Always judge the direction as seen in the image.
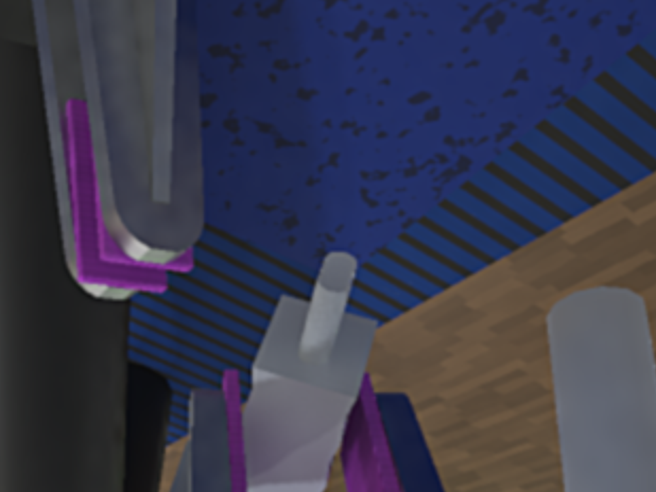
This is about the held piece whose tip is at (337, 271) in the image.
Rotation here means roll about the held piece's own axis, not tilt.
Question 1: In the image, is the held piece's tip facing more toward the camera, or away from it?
Toward
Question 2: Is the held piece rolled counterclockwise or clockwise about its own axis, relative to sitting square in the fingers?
Clockwise
